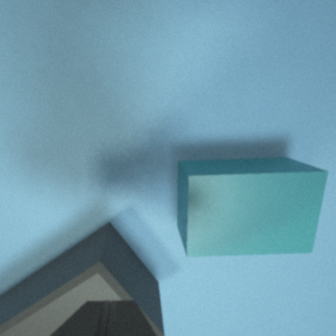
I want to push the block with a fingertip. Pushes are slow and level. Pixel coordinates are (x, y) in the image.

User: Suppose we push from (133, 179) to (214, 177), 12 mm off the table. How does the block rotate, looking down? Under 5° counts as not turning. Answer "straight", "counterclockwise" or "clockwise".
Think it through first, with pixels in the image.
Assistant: In the image, it goes mostly right.
The center of mass is at (240, 203). Projected to the push's height, it's at (235, 199).
The push's line passes above the center of mass.
Pushing right, above the center of mass, turns it clockwise.
Answer: clockwise
